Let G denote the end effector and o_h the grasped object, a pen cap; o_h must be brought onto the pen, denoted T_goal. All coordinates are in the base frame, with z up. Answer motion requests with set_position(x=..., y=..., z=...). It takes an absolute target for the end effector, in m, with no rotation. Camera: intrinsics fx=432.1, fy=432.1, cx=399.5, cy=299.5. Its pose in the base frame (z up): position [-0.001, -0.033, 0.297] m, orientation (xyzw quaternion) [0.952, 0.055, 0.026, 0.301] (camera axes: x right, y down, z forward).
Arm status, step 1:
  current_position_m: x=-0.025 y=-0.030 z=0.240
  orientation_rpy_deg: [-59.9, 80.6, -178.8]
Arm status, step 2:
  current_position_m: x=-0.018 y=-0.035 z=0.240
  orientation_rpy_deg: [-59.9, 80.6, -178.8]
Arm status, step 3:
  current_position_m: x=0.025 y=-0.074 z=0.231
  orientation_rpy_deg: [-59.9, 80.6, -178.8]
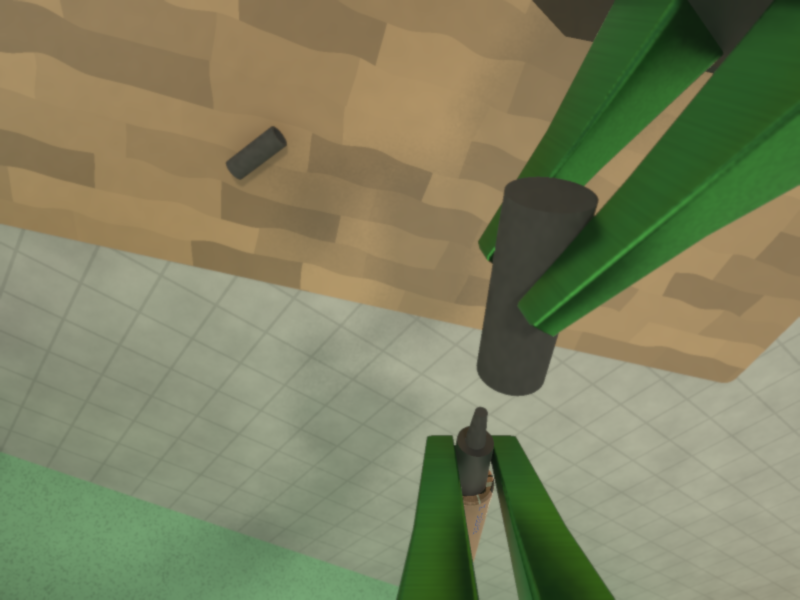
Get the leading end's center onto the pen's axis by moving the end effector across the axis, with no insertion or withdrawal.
set_position(x=0.020, y=-0.075, z=0.234)
